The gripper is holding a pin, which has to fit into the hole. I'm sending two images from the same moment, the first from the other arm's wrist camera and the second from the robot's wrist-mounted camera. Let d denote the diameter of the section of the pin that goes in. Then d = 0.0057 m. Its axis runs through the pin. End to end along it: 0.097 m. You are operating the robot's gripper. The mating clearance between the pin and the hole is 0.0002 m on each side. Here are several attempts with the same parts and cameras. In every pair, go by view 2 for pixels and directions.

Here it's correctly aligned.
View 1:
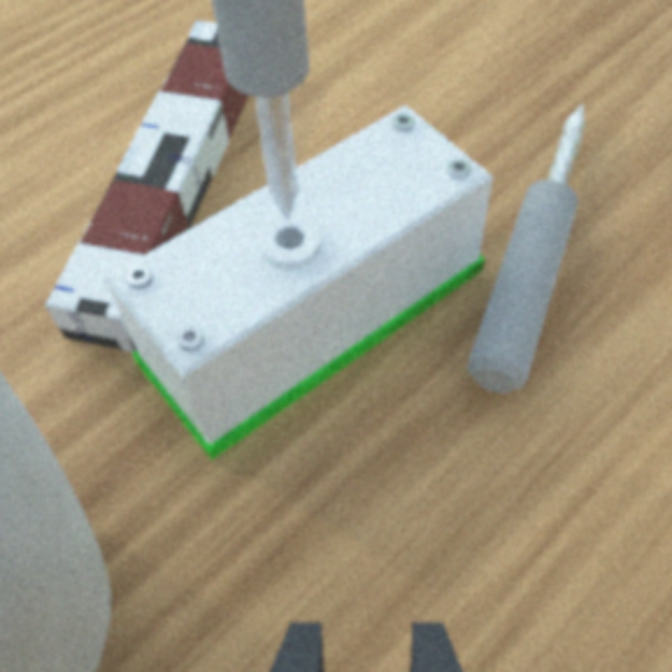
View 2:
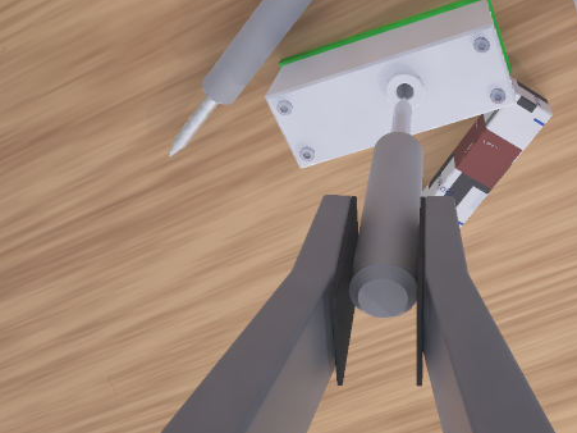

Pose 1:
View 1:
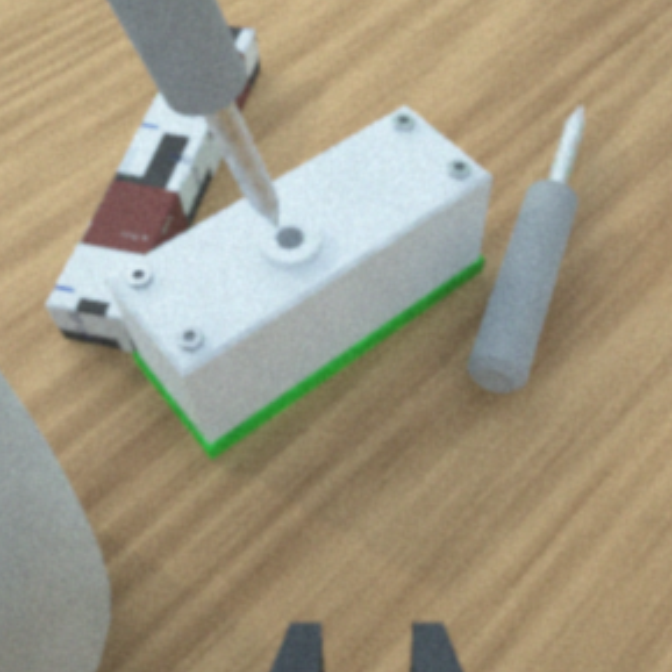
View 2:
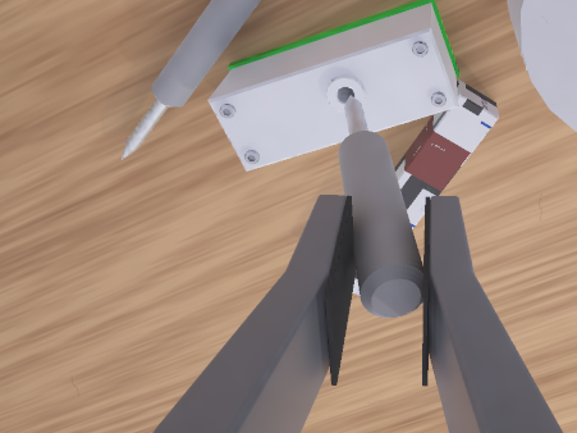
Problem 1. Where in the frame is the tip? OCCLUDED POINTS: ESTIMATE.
(350, 96)
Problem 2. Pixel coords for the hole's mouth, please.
(345, 95)
